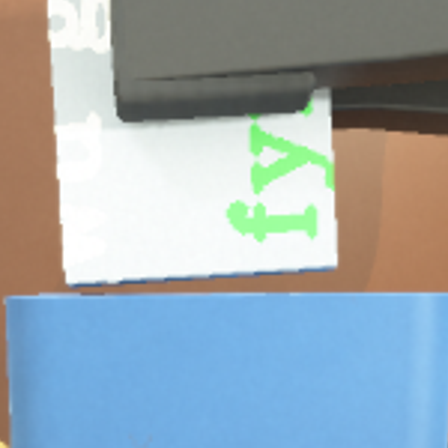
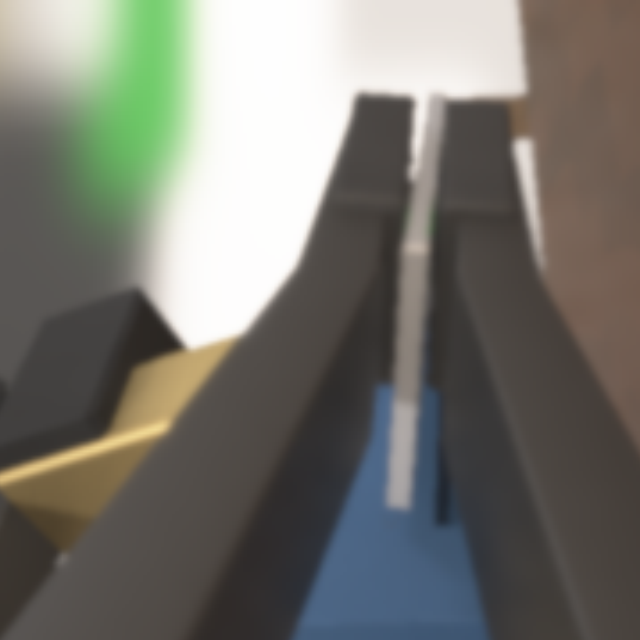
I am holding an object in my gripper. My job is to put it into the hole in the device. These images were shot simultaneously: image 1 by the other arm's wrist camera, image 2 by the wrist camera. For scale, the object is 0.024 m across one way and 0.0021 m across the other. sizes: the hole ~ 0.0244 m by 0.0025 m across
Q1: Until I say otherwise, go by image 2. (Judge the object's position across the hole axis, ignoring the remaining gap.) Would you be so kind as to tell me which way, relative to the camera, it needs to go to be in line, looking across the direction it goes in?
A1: Toward the camera
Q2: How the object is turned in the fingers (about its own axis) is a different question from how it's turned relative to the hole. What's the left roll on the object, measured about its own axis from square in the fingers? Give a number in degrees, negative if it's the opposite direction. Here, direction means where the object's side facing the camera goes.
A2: 2
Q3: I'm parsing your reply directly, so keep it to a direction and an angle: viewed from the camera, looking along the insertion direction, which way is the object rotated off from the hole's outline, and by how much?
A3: clockwise 2°
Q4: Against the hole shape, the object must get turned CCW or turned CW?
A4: CCW
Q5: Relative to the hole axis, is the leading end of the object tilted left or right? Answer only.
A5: Left
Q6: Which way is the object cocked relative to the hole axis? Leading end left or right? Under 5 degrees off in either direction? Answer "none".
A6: Left
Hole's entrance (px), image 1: [203, 294]
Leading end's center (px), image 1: [201, 277]
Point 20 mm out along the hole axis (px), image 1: [202, 58]
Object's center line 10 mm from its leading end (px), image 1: [194, 161]
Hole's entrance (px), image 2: [449, 411]
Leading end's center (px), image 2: [411, 401]
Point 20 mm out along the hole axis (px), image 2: [429, 275]
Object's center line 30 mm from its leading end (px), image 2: [426, 176]
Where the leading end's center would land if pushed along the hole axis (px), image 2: [412, 410]
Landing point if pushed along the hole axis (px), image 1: [201, 294]
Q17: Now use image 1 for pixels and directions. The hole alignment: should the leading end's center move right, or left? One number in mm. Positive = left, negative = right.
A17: 0
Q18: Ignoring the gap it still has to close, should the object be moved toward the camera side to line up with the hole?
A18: No
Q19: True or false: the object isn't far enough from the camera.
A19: True
